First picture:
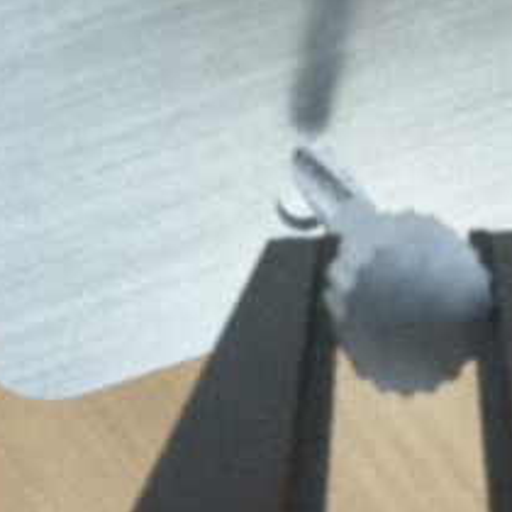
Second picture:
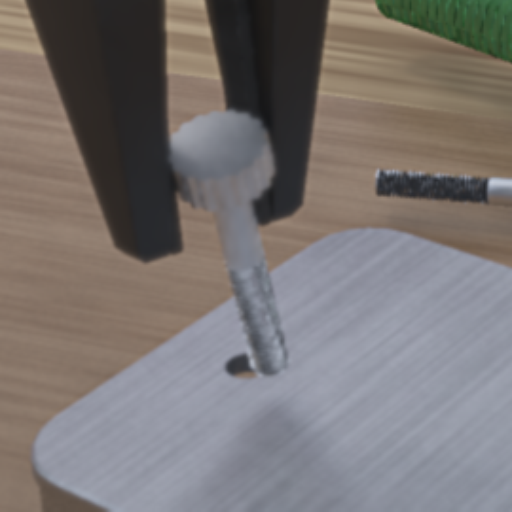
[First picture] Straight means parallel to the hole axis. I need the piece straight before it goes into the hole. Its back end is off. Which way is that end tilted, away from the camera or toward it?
Toward the camera.
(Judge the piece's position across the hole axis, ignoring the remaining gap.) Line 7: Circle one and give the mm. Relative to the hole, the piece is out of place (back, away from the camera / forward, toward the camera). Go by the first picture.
Forward, toward the camera, 5.8 mm
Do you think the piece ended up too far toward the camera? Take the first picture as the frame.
Yes
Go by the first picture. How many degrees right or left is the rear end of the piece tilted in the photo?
13° right.
